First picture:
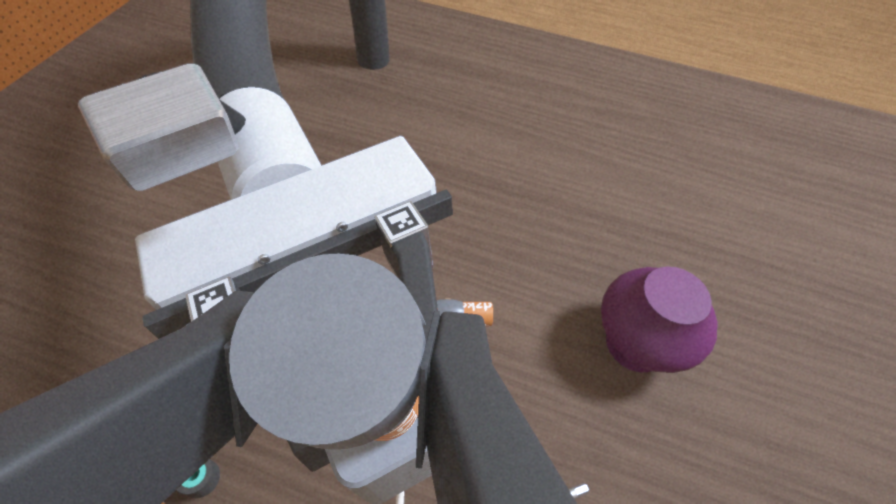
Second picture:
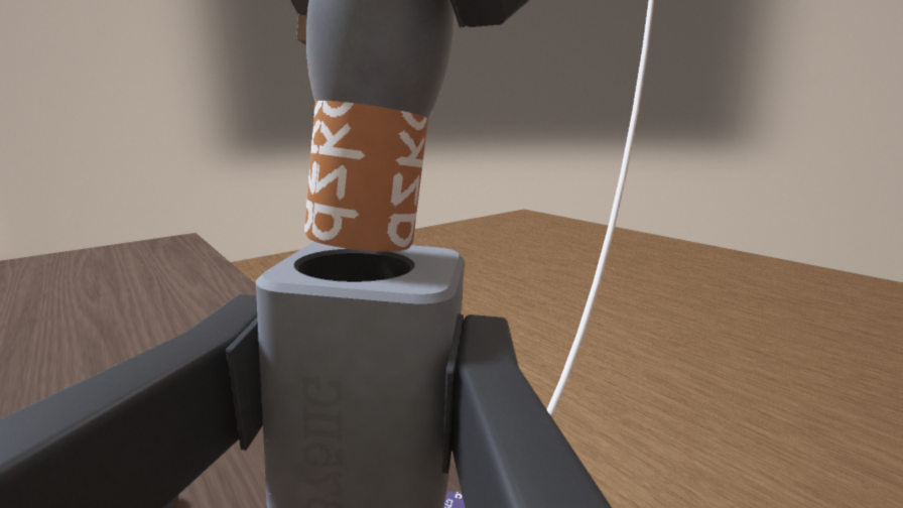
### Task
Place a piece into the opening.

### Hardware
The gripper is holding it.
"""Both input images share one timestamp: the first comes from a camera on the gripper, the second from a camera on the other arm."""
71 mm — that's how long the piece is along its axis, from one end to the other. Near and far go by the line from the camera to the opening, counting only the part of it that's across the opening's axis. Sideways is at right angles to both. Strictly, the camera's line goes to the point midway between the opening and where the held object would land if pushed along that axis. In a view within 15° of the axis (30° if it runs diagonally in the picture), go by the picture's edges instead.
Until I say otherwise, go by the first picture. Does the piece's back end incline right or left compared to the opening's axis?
Left

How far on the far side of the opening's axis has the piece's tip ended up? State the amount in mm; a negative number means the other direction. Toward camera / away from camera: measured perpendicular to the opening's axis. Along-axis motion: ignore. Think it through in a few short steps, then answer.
The first picture: leading end at (384, 402), opening at (383, 399)
The second picture: leading end at (359, 241), opening at (355, 263)
Let g be the gap along the axis, d the offset away from the first picture's camera, and s the offset to the right in the first picture
s ≈ -0.1 mm
In the first picture it looks -0.9 mm out along the axis: 0.29 g + 0.96 d = -0.9
In the second picture it looks 4.6 mm out along the axis: 0.96 g - 0.27 d + 0.08 s = 4.6
Solving: g = 4.2 mm, d = -2.2 mm
So: -2.2

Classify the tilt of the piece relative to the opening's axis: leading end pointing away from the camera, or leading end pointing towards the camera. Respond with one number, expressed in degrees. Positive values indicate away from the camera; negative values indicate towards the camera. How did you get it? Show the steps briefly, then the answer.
Leading end at (384, 402)
50 mm back along its center line: (351, 367)
If it were straight, that would be at (357, 339)
The difference has a component of 21.9 px towards the camera
At about 4.41 px/mm, that's 21.9 / 4.41 = 5.0 mm
Its back end leans asin(5.0 / 50) = 6° that way, so its leading end points away from the camera
So: 6
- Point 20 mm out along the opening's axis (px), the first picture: (374, 379)
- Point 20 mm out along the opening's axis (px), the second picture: (356, 162)
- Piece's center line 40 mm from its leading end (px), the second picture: (380, 34)
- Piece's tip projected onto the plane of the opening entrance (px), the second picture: (359, 260)
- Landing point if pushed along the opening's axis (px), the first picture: (385, 406)

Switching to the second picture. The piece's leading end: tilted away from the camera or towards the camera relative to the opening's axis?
Towards

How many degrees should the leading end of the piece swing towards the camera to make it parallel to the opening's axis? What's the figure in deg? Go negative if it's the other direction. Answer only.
-4
